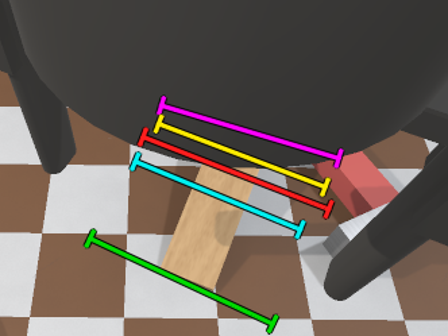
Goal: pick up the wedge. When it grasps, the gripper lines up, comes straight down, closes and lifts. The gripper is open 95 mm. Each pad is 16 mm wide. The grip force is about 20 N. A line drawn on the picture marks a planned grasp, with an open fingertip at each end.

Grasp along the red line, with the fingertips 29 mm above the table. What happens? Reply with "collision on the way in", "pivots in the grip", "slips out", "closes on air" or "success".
closes on air
